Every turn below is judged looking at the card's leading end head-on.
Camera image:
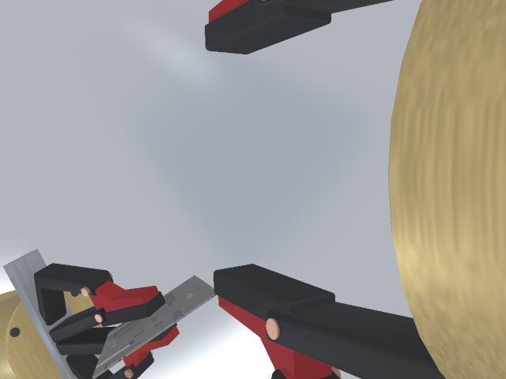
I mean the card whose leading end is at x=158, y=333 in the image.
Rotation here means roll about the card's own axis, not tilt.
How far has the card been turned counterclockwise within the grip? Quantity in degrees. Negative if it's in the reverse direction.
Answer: 5.6

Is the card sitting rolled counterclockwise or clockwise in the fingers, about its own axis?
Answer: Counterclockwise
